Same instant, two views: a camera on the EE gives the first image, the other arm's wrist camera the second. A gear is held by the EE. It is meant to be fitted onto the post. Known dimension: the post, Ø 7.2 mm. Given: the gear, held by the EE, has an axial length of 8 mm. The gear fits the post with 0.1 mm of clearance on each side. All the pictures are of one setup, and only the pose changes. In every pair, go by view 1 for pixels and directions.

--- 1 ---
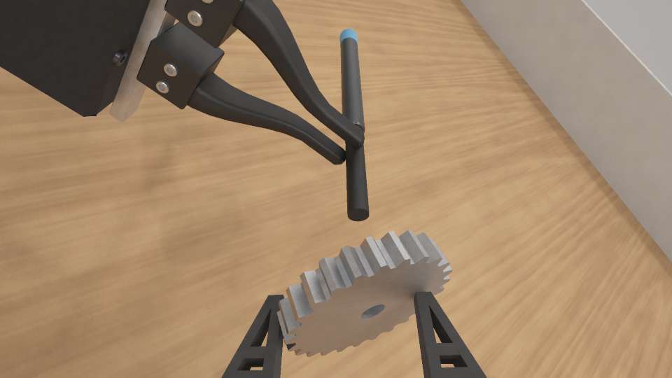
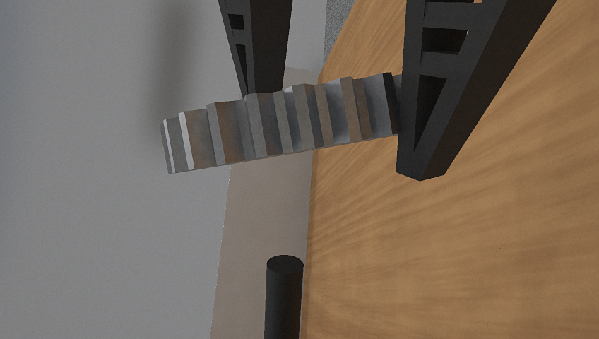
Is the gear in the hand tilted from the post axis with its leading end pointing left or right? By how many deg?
21.2° left

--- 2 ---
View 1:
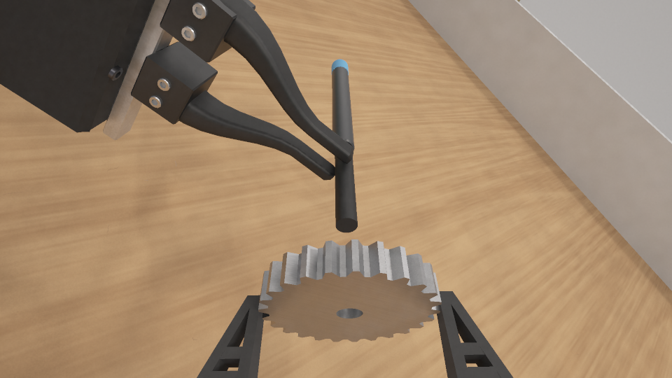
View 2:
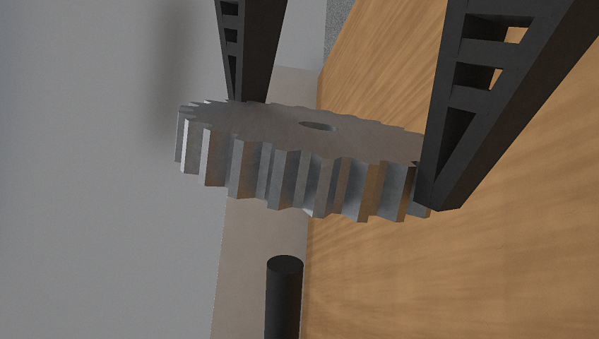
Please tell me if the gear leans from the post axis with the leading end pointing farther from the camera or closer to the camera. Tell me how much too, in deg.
6.9° closer
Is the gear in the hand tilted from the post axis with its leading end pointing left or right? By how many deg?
0.8° right

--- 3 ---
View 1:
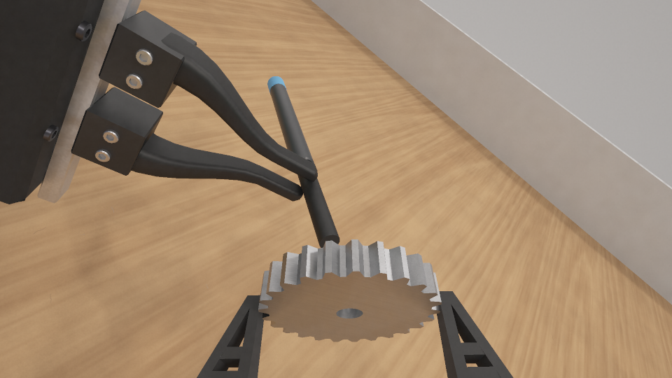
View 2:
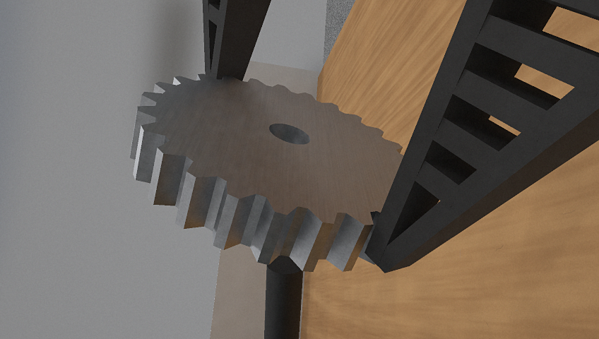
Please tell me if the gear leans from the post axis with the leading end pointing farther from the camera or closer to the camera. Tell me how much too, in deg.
4.1° closer
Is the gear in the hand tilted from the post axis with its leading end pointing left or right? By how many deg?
16.7° right
